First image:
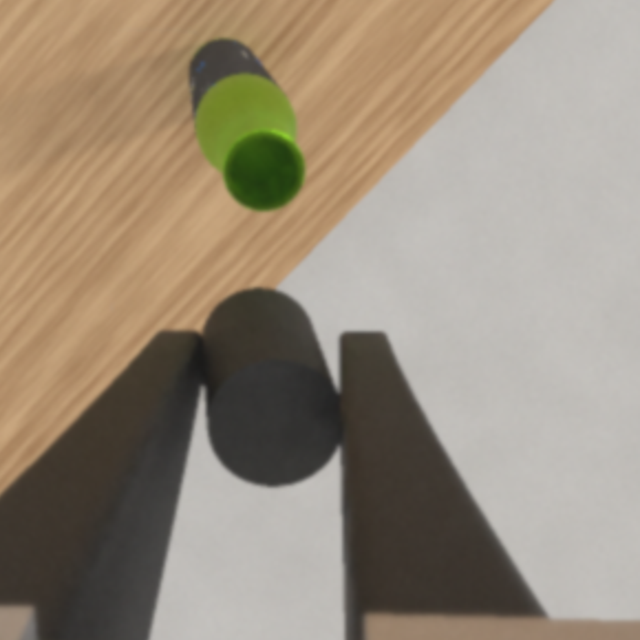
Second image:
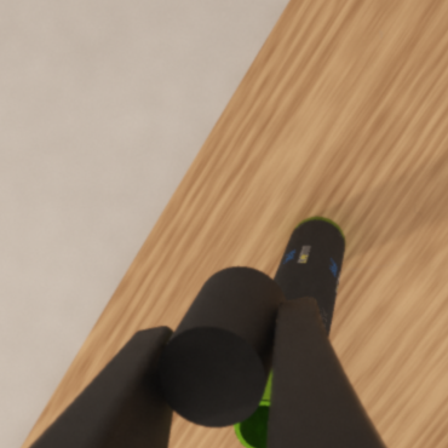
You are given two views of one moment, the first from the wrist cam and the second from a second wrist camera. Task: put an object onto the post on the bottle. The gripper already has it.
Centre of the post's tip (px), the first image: (264, 171)
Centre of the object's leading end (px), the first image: (257, 341)
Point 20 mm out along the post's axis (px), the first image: (277, 204)
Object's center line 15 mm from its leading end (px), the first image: (266, 381)
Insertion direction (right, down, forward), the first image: [-0.06, -0.29, 0.96]
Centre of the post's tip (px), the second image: (264, 428)
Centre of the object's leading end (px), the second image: (241, 309)
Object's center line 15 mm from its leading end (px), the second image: (226, 342)
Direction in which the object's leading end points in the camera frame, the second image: [0.19, -0.31, 0.93]
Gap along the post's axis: 1.6 mm
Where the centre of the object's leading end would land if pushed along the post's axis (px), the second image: (243, 306)
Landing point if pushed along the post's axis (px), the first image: (257, 337)
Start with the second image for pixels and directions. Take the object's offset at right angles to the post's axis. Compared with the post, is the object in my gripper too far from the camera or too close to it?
It's too close to the camera.
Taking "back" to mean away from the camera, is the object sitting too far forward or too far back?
too far forward
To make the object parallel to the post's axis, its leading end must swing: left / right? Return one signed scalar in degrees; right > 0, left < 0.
0
